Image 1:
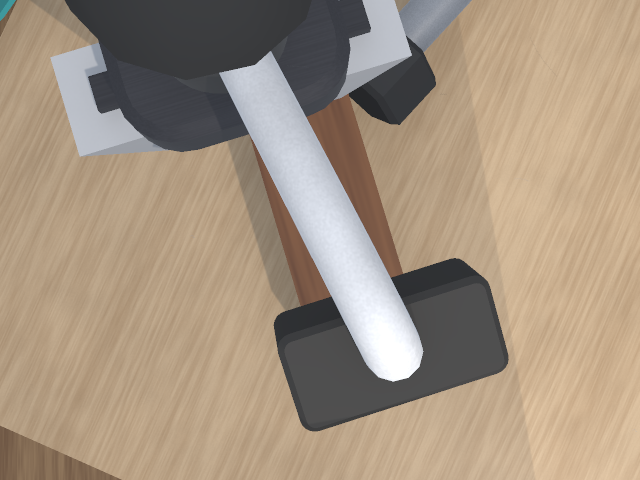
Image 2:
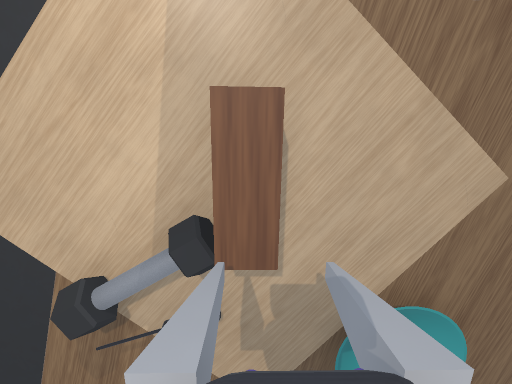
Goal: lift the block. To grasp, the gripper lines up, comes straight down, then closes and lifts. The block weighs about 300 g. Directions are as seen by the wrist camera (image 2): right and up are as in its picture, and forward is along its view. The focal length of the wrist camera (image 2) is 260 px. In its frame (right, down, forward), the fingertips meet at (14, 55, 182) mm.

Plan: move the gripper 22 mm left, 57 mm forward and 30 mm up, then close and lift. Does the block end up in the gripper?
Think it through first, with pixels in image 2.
Open fingertips: (207, 218) and (284, 219)
Their height above the table: 33 mm
Way in: clear.
The fingers overlap it by 40 mm from their tips.
Width at the pads: 49 mm
Once gripped, the pads press on it head-on.
Weight: about 300 g
Center of mass: (247, 176), 40 mm horizontally from the middle of where it's gripped
The pads can hold that.
Answer: Yes.

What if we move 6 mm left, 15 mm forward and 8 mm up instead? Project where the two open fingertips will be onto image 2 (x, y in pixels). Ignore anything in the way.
(218, 253) and (312, 253)

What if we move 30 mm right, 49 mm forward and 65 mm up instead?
(264, 180) and (344, 181)

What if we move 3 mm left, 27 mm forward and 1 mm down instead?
(224, 260) and (312, 260)

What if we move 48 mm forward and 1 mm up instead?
(231, 252) and (311, 252)
